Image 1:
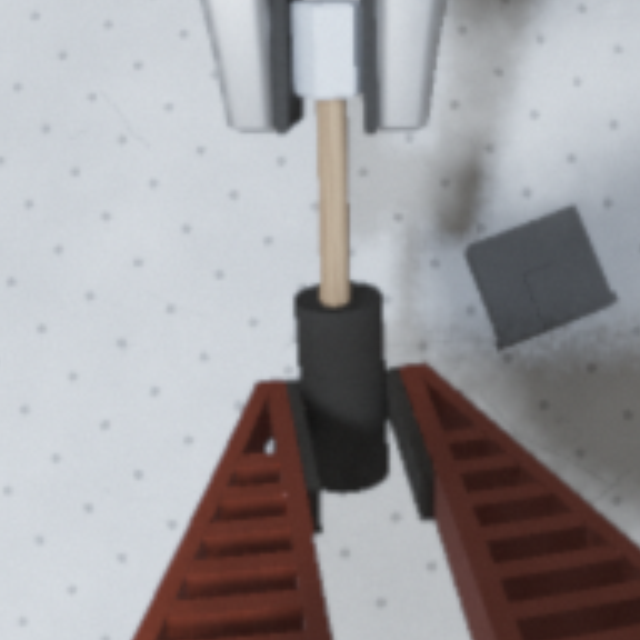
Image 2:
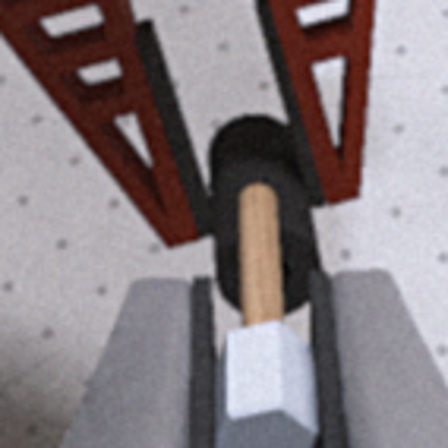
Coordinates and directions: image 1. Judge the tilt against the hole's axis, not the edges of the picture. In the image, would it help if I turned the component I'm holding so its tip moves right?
Yes
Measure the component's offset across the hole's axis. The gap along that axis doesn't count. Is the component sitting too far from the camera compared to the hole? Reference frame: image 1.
No
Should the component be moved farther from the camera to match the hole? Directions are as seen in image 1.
Yes
